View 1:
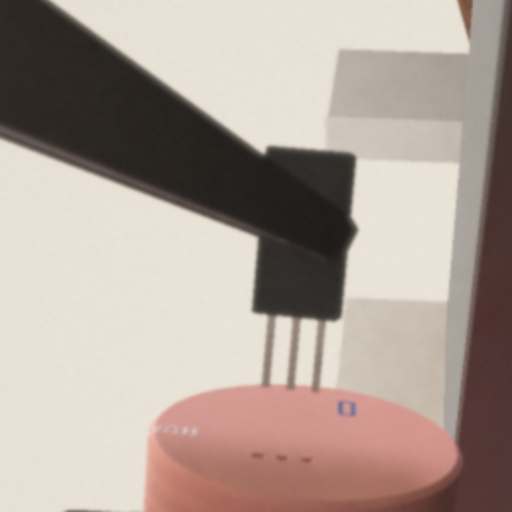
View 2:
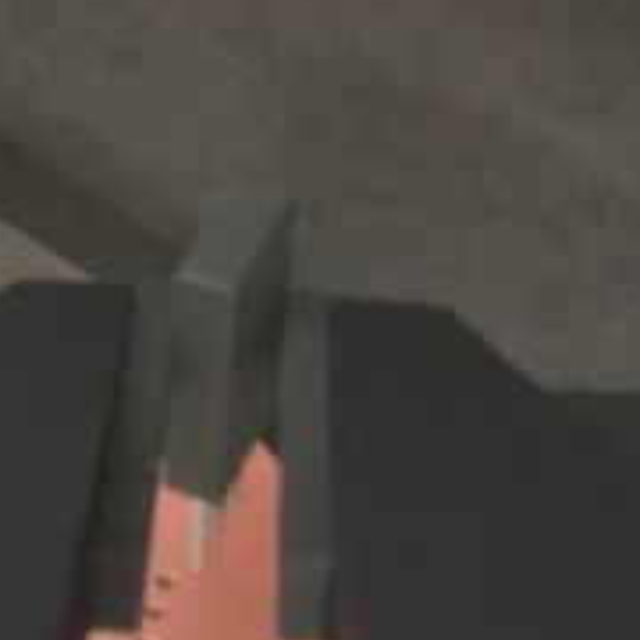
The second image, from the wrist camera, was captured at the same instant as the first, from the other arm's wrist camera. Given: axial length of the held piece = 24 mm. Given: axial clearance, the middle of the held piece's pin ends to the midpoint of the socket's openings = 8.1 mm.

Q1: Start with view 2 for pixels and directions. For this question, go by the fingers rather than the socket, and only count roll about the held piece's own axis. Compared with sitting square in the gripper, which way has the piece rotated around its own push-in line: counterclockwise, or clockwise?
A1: It has rotated clockwise, by 20.2 degrees.

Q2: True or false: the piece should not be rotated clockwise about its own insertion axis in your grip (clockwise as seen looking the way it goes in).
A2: True

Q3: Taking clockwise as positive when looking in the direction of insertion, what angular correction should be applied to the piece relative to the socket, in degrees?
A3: -8.7°

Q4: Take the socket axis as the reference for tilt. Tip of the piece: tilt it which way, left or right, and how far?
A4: 11.6° to the left

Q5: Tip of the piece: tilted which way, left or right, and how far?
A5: 11.6° to the right
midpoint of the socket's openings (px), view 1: [282, 457]
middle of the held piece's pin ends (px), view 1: [290, 389]
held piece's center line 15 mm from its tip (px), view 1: [303, 240]
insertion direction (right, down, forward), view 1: [-0.11, 0.95, 0.28]
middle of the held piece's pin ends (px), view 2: [215, 535]
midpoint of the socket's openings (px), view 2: [156, 611]
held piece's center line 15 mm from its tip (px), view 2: [228, 352]
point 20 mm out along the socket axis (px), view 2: [238, 394]
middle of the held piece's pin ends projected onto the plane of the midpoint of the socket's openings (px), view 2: [182, 619]
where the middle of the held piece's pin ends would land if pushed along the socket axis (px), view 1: [283, 463]

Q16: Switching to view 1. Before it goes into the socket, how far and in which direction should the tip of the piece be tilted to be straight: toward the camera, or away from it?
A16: 11.7° away from the camera

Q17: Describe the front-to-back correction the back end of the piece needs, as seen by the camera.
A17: Leaning toward the camera
